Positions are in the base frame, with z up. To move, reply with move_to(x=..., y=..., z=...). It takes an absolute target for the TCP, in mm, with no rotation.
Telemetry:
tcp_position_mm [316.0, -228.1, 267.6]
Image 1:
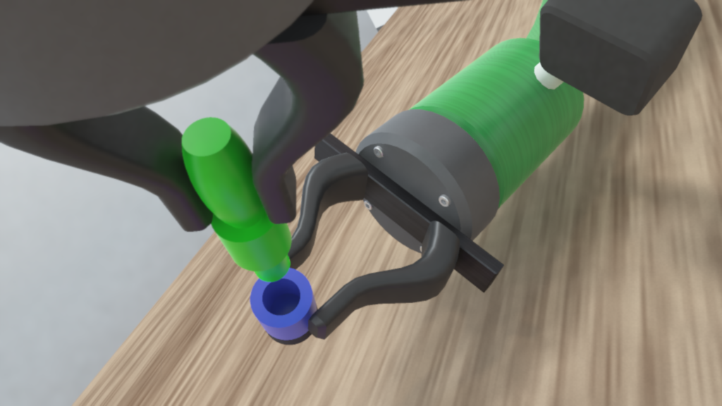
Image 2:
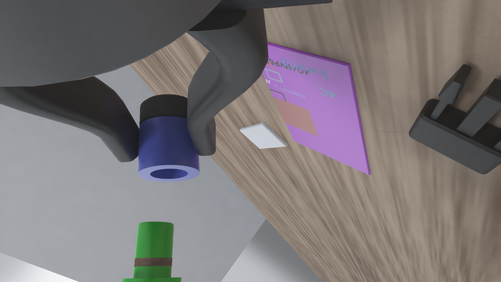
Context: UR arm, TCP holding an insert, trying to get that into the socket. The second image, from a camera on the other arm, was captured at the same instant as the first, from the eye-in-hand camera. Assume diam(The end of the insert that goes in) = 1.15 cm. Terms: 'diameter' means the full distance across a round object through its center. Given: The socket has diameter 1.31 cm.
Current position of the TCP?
[316.0, -228.1, 267.6]
